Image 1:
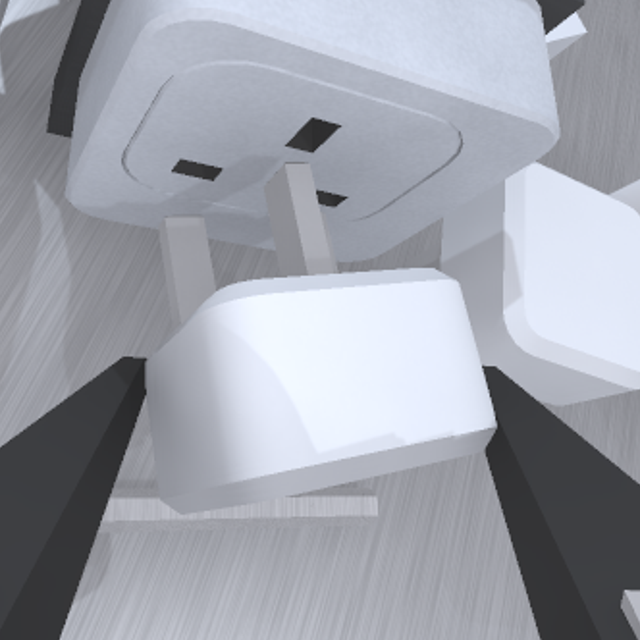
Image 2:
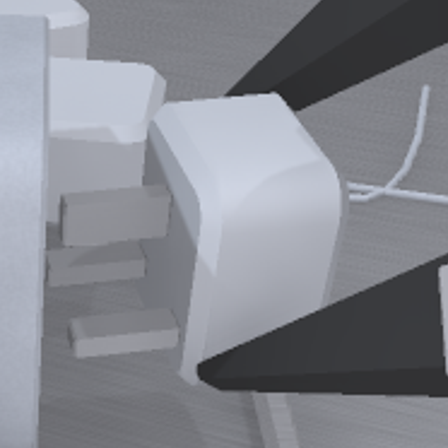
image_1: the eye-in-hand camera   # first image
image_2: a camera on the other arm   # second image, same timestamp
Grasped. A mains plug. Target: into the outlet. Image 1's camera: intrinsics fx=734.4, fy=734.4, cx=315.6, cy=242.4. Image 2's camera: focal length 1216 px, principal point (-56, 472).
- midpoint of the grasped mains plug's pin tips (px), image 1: (266, 193)
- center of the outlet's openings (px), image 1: (289, 159)
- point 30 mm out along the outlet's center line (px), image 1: (288, 356)
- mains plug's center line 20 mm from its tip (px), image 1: (290, 318)
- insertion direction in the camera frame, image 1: [-0.01, -0.92, 0.38]
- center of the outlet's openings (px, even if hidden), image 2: (43, 221)
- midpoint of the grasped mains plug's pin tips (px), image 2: (59, 257)
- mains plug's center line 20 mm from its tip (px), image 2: (169, 246)
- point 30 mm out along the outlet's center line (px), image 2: (219, 224)
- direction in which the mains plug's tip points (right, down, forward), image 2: [-0.99, 0.12, -0.09]
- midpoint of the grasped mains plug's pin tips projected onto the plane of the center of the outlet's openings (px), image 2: (42, 257)
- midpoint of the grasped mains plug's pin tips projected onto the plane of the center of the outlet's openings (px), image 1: (266, 176)

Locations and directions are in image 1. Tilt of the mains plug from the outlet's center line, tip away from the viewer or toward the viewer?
toward

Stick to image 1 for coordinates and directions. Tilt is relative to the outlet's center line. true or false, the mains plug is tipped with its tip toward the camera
true

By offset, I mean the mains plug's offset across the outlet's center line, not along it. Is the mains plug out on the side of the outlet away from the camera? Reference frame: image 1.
Yes

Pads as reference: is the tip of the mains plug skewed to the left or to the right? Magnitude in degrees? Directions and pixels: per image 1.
13° left

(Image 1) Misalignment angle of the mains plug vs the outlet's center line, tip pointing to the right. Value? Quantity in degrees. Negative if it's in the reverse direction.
-11

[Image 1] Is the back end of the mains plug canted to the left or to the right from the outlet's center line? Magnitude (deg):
11° right

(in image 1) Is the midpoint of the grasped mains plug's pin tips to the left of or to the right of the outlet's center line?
left

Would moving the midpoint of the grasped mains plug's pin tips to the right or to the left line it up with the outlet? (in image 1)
right

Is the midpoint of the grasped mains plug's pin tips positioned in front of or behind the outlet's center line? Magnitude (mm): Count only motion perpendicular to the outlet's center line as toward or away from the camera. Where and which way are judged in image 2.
2.8 mm behind
